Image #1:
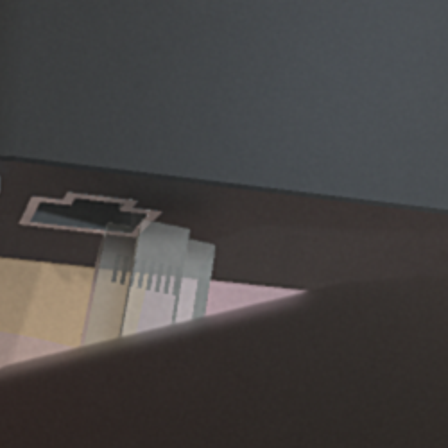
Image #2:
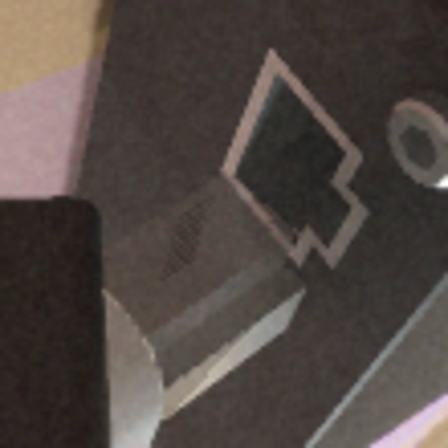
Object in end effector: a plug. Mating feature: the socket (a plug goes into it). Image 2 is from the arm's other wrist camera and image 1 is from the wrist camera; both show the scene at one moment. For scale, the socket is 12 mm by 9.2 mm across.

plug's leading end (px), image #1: (155, 244)
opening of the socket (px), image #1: (87, 217)
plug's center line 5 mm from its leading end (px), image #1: (148, 286)
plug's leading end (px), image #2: (241, 254)
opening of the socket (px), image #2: (286, 164)
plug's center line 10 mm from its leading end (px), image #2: (141, 323)
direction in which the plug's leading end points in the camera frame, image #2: [0.72, -0.50, 0.48]
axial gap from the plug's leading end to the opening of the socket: 2.8 mm
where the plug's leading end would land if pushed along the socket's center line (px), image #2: (271, 236)
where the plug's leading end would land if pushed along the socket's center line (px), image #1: (156, 221)
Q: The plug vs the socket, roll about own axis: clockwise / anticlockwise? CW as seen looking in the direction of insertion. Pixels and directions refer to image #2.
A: anticlockwise
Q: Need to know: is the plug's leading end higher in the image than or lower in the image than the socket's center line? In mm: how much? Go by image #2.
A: 3.8 mm lower
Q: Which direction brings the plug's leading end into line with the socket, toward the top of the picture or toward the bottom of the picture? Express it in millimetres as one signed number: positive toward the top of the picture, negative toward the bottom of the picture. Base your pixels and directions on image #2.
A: 3.8
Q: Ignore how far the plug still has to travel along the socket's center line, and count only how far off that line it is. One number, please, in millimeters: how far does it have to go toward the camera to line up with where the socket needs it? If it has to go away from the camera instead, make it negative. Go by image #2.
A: +6.6 mm
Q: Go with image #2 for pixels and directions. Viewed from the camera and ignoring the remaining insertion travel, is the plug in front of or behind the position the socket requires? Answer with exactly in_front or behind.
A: behind
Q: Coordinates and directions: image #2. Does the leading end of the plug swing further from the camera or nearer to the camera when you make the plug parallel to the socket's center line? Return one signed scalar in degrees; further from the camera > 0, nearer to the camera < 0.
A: -11
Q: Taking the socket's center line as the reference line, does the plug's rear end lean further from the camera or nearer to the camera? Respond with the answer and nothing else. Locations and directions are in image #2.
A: nearer
